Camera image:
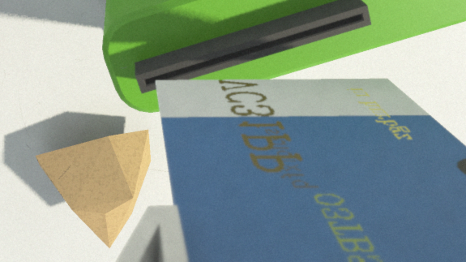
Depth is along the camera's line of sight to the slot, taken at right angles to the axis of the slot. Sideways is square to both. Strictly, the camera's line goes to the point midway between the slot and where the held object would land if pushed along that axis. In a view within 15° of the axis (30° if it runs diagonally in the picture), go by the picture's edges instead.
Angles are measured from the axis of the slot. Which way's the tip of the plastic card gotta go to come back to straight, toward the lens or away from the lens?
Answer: Toward
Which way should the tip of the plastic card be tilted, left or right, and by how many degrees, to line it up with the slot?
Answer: Right, 2 degrees
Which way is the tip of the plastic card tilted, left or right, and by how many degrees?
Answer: Left, 2 degrees
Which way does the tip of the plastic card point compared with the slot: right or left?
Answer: Left
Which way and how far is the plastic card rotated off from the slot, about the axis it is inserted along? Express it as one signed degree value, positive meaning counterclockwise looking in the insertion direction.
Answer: -18°
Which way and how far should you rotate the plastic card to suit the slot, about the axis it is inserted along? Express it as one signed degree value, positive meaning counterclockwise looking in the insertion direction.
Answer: +18°
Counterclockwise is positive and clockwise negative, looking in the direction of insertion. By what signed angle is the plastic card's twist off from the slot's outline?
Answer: -18°
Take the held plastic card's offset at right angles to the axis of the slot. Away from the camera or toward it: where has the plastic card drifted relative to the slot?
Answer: Away from it
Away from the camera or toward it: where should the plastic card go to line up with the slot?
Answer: Toward it
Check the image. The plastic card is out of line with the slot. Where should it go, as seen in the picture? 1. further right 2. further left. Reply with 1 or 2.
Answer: 2
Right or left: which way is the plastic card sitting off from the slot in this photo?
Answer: right
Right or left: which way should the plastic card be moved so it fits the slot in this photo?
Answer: left
